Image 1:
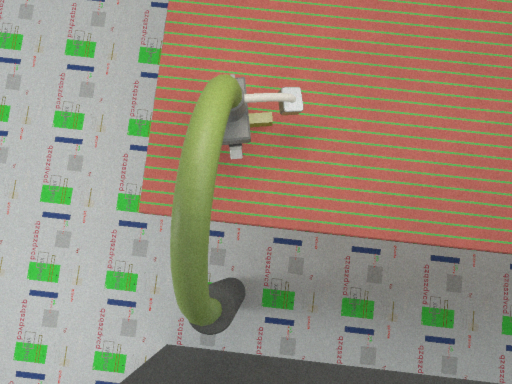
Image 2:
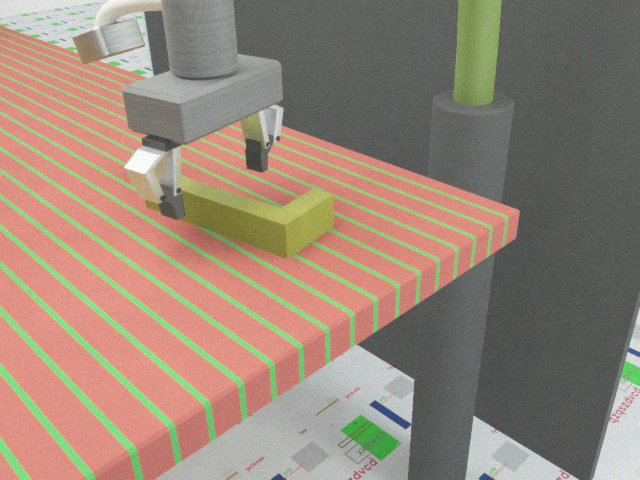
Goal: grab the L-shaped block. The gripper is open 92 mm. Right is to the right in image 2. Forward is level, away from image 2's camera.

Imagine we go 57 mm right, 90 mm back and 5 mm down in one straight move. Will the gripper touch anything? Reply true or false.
true
